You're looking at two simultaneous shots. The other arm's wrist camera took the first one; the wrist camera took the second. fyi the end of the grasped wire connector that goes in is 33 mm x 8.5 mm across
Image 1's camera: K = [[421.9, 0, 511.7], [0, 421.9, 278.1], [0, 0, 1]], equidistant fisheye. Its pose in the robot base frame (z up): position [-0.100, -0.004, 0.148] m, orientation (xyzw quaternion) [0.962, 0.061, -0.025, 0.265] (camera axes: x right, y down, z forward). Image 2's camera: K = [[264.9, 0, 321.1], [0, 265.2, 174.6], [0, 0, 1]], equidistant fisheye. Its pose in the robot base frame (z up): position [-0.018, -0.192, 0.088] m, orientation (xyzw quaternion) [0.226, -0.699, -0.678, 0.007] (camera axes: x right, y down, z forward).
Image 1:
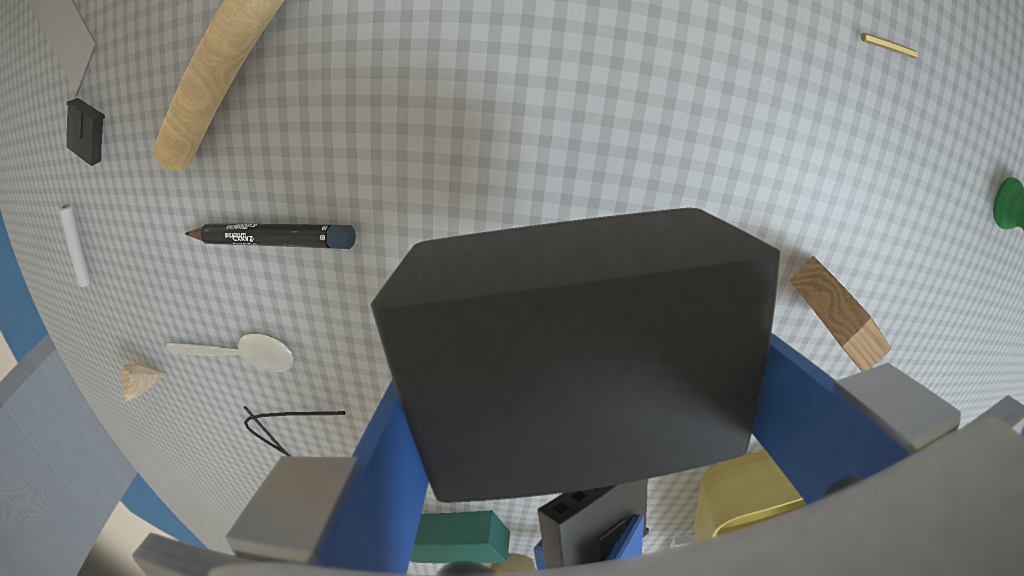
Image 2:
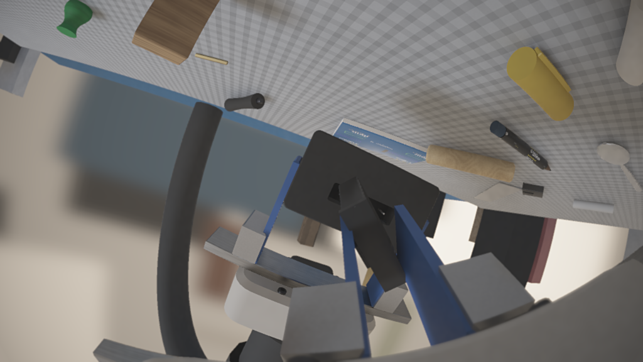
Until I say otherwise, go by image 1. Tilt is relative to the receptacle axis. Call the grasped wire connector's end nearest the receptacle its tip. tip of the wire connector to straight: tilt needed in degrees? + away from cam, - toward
-10°

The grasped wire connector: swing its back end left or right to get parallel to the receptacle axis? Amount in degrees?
Left, 1°

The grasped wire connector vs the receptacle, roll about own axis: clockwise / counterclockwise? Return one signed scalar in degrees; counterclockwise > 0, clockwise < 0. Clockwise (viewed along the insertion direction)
-36

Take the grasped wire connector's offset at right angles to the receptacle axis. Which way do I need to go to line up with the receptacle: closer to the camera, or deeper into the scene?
Deeper into the scene.

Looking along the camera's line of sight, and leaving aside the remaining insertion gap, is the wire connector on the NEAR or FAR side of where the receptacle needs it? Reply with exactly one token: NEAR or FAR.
NEAR

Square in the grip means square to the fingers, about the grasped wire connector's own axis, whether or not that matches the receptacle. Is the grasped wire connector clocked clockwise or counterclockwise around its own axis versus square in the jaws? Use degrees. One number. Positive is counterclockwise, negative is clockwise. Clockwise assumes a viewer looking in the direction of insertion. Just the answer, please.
20
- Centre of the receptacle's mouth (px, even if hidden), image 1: (587, 439)
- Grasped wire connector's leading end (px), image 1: (596, 484)
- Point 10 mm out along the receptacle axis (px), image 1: (589, 467)
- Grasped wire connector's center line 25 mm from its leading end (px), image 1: (599, 547)
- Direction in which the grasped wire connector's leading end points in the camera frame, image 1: [-0.14, -0.97, -0.19]
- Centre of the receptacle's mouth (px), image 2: (362, 205)
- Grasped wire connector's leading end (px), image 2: (365, 214)
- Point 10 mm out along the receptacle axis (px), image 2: (367, 209)
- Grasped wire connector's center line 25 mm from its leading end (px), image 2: (374, 243)
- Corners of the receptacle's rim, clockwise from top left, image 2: (334, 181), (396, 209), (388, 226), (326, 199)
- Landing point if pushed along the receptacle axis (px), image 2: (358, 206)
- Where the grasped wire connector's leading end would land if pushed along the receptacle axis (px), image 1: (595, 441)
